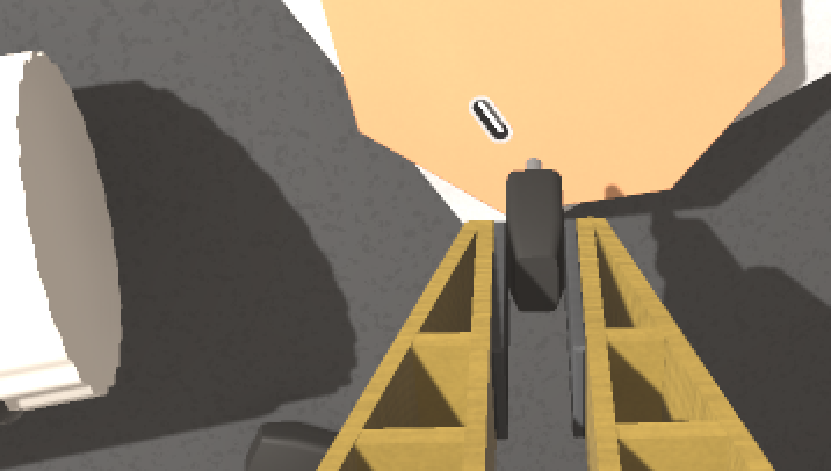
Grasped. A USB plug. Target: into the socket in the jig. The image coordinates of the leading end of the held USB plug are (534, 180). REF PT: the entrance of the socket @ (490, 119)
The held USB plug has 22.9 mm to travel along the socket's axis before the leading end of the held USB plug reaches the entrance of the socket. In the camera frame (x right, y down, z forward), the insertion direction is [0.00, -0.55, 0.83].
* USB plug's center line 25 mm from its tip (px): (536, 278)
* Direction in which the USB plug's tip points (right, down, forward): [0.00, -0.55, 0.83]
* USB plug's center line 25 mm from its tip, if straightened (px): (536, 278)
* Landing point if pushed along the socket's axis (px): (532, 107)

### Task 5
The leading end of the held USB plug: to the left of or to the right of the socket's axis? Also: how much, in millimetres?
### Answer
Right, 7.0 mm

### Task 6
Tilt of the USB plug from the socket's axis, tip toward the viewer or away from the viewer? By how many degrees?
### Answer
0°

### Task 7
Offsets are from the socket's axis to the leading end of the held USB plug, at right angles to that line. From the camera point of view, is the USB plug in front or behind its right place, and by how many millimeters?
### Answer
In front, 2.4 mm

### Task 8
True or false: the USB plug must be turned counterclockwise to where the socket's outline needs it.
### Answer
True

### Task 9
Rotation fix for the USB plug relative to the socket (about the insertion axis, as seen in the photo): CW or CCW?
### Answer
CCW
